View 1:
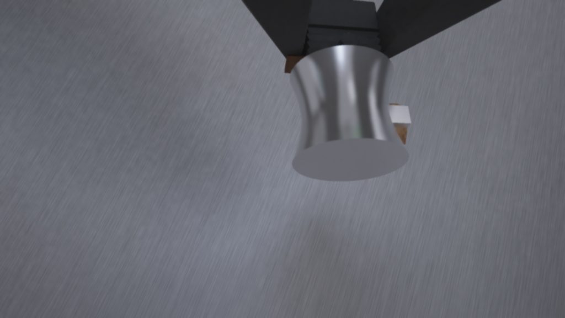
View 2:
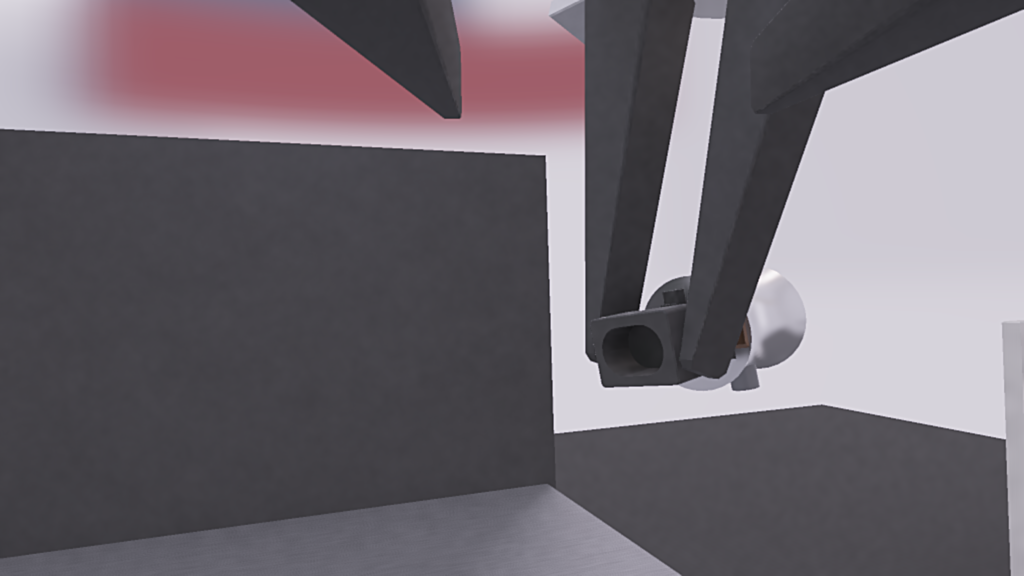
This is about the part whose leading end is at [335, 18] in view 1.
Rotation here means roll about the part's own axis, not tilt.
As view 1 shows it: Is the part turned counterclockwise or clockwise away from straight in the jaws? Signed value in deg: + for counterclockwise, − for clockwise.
-7

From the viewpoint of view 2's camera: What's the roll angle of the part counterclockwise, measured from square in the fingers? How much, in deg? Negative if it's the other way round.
7

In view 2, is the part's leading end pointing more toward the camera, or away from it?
toward
